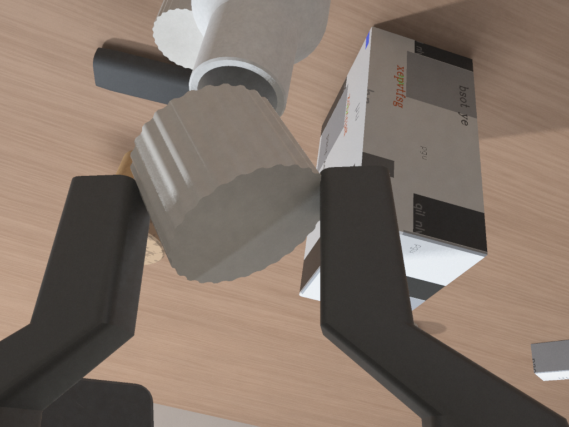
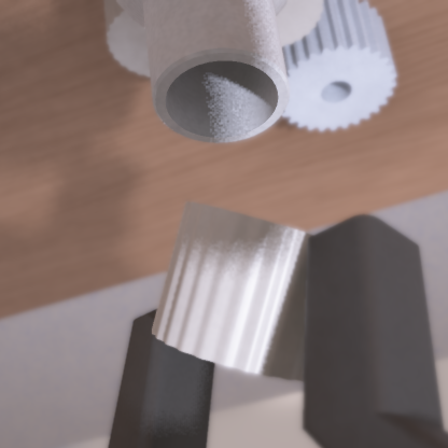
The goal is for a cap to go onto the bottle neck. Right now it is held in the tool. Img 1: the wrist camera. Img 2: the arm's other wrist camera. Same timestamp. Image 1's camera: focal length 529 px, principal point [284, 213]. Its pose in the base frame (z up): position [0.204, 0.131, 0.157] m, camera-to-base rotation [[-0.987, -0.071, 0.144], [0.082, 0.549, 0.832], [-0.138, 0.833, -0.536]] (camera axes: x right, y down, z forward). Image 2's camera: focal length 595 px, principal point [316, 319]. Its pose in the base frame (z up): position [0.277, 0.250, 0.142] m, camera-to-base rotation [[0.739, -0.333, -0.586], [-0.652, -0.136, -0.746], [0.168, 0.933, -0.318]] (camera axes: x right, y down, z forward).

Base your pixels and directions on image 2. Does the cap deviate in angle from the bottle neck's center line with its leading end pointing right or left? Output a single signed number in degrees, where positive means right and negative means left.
24

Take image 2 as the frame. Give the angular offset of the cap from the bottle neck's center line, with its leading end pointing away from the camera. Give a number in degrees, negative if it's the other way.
-25

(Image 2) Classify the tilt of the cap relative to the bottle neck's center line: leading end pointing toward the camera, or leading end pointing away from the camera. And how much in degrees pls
toward, 25 deg

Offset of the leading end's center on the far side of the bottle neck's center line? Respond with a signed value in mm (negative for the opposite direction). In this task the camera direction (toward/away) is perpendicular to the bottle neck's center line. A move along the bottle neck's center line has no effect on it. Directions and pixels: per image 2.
4

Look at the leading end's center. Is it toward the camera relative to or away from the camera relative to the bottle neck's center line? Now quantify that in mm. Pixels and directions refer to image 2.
away, 4 mm

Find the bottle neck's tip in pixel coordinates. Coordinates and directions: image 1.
[237, 97]

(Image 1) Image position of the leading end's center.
[207, 148]

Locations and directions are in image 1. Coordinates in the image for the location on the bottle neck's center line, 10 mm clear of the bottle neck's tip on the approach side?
[227, 137]

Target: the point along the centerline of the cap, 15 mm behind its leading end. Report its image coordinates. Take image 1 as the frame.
[245, 215]

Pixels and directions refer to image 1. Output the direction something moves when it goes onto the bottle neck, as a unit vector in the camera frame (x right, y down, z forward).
[0.14, -0.83, 0.54]

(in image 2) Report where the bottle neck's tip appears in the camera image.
[222, 102]

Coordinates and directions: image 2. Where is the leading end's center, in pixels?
[277, 228]

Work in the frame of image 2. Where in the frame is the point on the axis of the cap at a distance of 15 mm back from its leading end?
[247, 334]

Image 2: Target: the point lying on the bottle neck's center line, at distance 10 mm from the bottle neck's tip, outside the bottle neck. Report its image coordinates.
[231, 164]

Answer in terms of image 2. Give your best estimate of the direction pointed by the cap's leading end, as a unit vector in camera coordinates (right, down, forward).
[0.28, -0.96, -0.08]

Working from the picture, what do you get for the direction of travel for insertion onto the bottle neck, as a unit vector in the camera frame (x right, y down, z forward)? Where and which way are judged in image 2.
[-0.17, -0.93, 0.32]

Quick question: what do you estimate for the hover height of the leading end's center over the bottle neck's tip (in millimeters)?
18 mm

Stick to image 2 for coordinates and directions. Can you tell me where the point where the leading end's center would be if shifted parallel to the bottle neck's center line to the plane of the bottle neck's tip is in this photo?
[258, 118]

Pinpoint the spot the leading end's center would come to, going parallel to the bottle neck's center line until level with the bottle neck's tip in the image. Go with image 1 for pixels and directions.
[229, 71]

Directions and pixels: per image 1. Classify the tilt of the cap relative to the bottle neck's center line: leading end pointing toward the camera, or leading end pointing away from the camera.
away

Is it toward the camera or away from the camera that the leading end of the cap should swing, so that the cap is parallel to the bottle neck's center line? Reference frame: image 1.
toward

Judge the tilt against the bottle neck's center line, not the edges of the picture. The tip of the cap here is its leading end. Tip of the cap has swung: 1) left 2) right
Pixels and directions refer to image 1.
1

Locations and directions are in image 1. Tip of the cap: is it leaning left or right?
Left.
